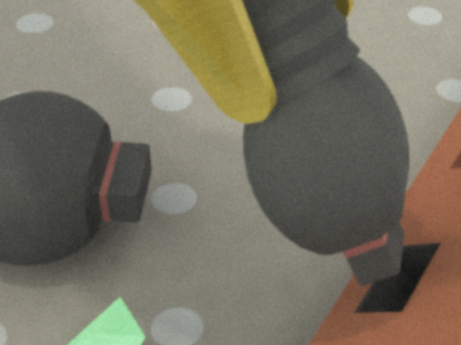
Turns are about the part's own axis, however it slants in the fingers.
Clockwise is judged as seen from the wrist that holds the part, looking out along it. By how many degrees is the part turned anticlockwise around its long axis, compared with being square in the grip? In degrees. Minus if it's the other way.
25
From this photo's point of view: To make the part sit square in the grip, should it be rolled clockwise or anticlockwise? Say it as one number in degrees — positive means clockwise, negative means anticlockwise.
25
